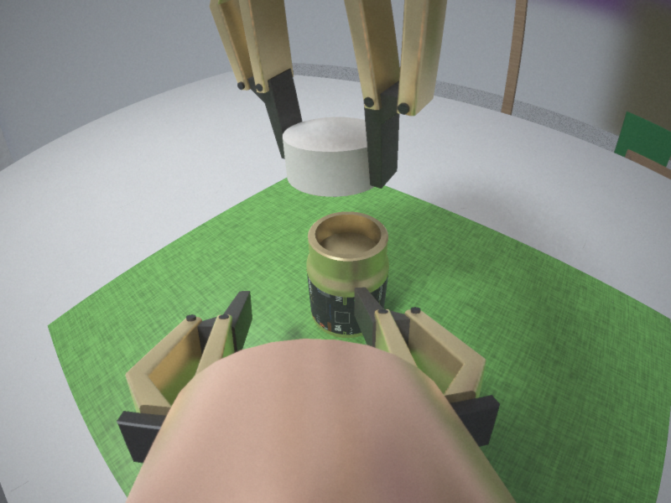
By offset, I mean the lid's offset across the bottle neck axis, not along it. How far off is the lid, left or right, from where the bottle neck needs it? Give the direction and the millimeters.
7.1 mm left
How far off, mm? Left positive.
7.1 mm
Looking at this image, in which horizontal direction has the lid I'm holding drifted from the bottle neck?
To the left.
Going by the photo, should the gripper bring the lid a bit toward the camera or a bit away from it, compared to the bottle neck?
A bit toward the camera, 5.2 mm.
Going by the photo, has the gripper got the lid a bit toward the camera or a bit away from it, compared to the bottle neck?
A bit away from the camera, 5.2 mm.
